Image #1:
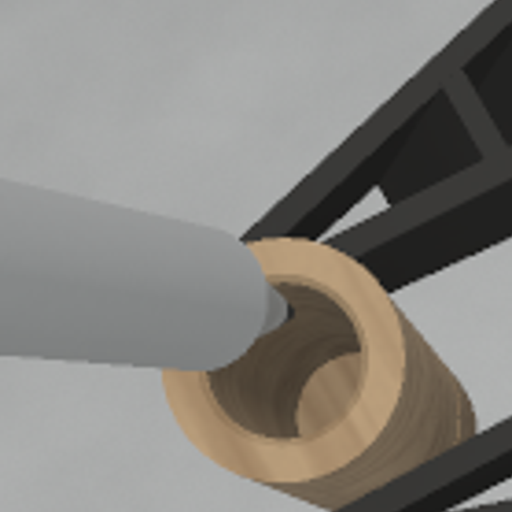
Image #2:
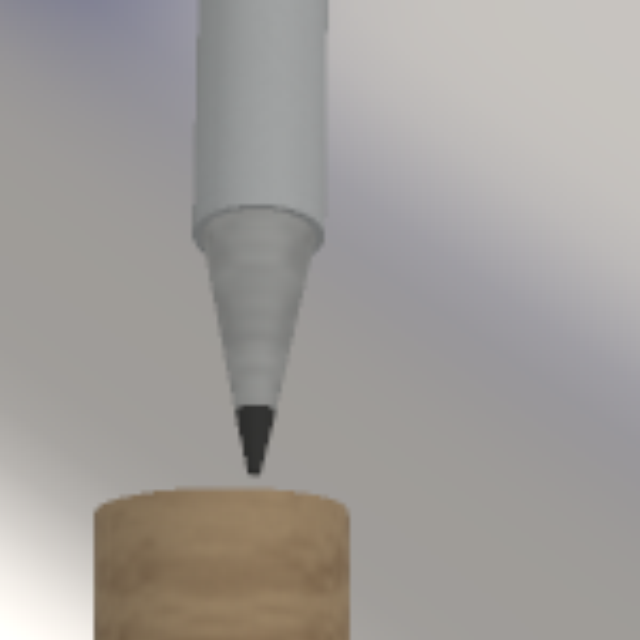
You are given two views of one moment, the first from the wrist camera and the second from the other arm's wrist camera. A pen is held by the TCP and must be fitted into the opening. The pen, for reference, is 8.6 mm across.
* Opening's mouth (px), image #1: (282, 359)
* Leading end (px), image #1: (289, 313)
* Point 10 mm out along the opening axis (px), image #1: (258, 342)
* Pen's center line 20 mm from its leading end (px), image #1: (177, 295)
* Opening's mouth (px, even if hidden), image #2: (221, 513)
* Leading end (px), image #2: (254, 473)
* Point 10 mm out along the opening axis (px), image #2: (220, 359)
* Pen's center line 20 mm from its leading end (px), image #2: (259, 187)
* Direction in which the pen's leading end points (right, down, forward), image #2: [-0.02, 0.96, -0.27]
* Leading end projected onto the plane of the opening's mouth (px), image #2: (254, 506)
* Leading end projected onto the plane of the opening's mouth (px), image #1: (294, 317)
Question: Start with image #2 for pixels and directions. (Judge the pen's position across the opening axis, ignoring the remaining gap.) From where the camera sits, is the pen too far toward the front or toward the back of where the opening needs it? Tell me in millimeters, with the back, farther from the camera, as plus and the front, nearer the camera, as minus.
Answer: -2.0 mm
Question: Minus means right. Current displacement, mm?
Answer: -2.1 mm
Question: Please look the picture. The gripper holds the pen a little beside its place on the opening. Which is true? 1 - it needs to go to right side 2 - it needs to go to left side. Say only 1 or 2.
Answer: 2
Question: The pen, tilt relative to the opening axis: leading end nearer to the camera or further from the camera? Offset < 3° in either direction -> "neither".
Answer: Nearer
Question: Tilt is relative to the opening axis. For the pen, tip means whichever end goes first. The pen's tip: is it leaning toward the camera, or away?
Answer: toward
